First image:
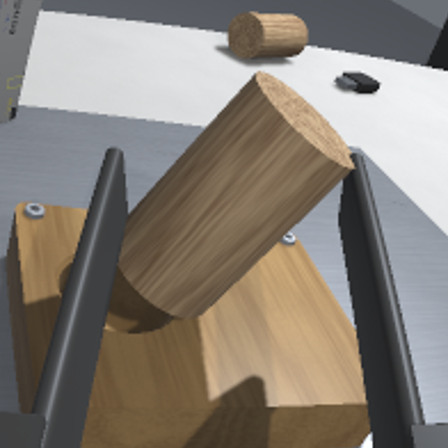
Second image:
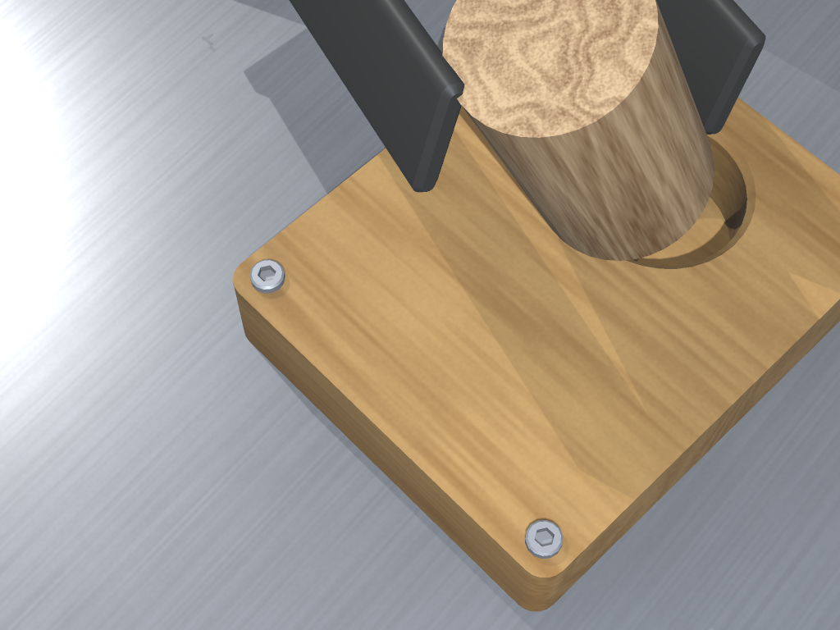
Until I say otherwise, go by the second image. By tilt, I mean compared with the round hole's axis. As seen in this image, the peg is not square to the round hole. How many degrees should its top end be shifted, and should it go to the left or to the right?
16 degrees, to the right
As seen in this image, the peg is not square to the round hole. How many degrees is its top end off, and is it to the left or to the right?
16 degrees, to the left
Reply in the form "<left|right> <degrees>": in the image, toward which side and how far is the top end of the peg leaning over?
left 16
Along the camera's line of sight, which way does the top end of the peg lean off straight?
Toward the camera
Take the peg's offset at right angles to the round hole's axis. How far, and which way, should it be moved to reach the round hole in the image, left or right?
6.9 mm right
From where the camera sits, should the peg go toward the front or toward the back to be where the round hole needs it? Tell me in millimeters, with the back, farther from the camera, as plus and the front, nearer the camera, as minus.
+5.9 mm
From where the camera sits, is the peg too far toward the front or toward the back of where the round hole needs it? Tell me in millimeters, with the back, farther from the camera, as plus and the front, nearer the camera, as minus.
-5.9 mm
